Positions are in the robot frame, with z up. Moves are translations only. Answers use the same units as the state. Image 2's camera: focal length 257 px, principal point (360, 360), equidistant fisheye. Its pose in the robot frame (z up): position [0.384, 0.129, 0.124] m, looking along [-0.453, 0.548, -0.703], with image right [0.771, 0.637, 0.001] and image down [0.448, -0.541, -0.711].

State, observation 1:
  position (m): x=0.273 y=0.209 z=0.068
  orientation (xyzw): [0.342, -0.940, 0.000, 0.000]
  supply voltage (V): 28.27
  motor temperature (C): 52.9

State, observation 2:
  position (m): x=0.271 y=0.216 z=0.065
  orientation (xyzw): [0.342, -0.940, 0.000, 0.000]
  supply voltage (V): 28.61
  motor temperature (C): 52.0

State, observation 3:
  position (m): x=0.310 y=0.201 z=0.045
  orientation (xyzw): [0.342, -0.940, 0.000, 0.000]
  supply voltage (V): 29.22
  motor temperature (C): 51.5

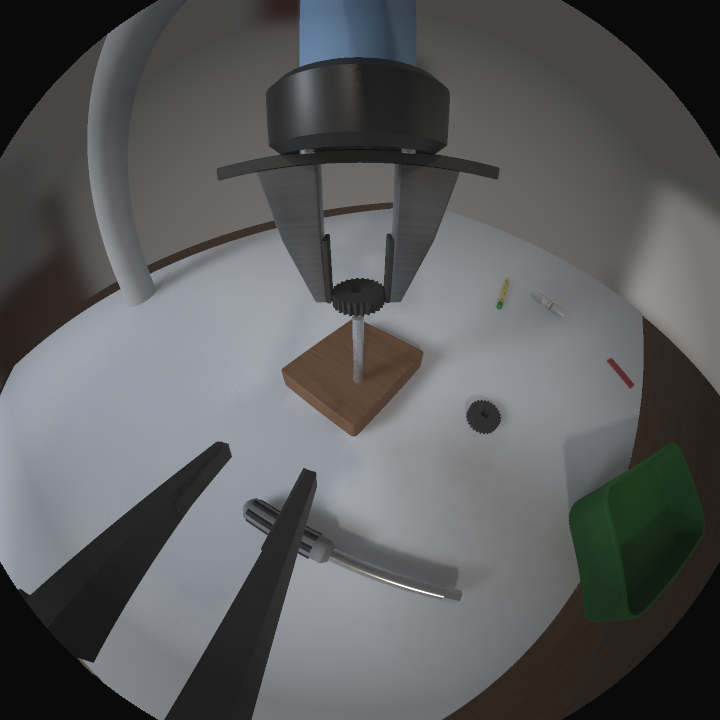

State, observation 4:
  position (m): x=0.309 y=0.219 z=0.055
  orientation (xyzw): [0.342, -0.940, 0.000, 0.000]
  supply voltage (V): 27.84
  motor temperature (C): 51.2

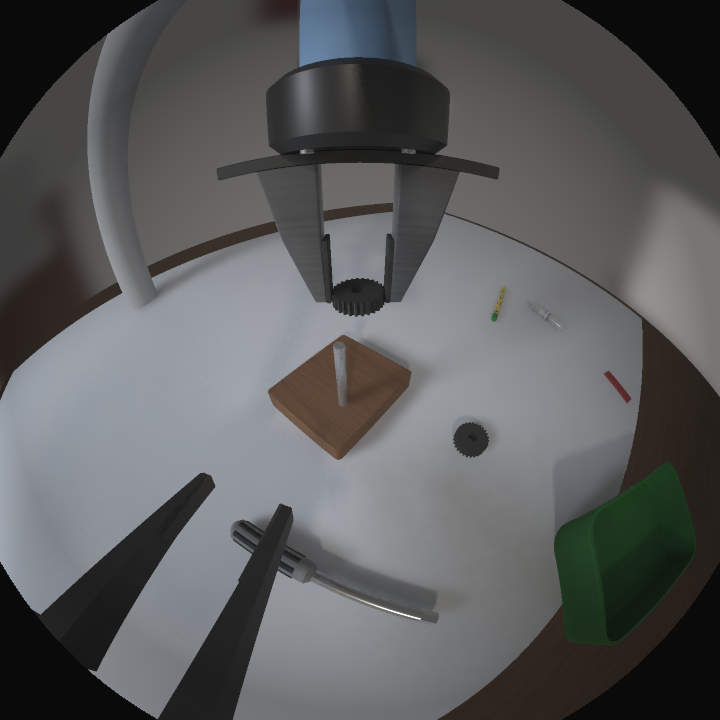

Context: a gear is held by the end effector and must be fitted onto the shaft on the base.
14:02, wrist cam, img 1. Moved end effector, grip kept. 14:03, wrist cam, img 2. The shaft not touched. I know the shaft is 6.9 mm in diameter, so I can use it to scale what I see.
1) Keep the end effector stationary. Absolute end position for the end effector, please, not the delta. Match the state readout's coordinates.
x=0.309 y=0.219 z=0.055

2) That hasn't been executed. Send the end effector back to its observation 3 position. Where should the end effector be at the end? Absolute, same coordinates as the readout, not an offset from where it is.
x=0.310 y=0.201 z=0.045
